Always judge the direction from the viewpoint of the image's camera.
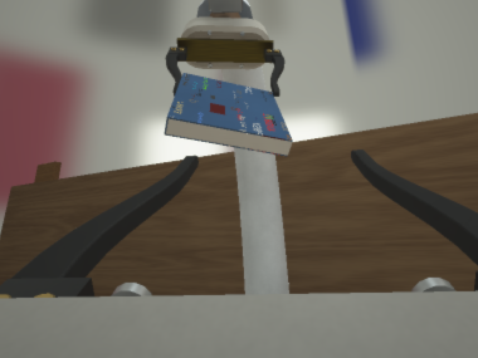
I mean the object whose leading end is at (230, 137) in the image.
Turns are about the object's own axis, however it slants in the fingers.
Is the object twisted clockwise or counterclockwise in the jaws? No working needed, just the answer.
clockwise
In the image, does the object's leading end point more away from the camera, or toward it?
toward
